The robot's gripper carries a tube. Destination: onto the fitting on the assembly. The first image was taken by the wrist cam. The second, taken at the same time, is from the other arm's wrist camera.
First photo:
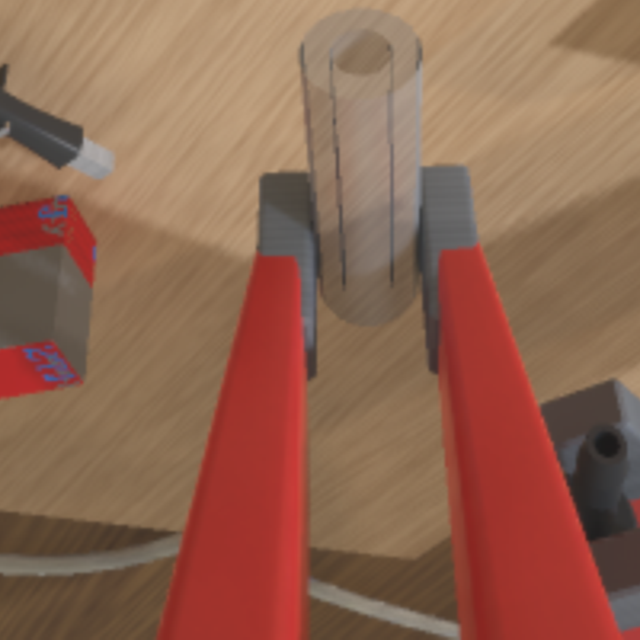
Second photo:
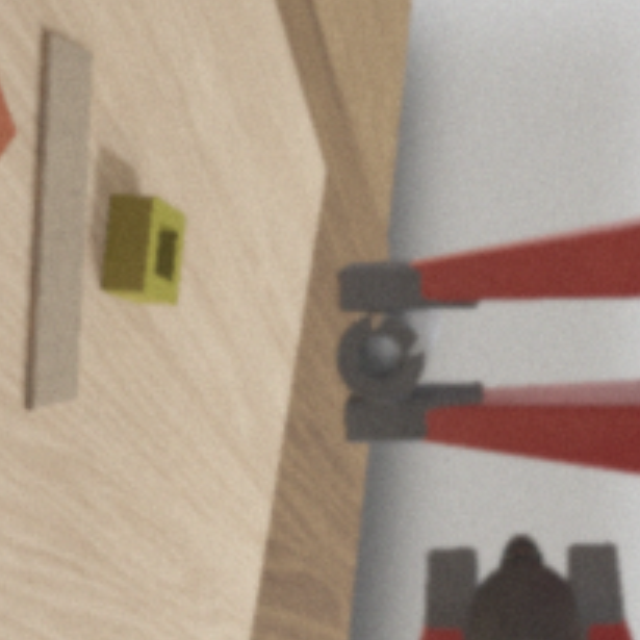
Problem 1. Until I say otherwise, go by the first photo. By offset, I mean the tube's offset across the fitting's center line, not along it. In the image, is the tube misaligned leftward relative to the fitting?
Yes
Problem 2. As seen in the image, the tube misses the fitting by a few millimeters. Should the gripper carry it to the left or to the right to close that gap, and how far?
To the right, 25.9 mm
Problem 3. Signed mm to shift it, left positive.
-25.9 mm
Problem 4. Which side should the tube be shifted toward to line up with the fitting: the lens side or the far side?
the lens side
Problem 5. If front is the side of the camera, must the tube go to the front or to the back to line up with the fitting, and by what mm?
To the front, 11.7 mm.
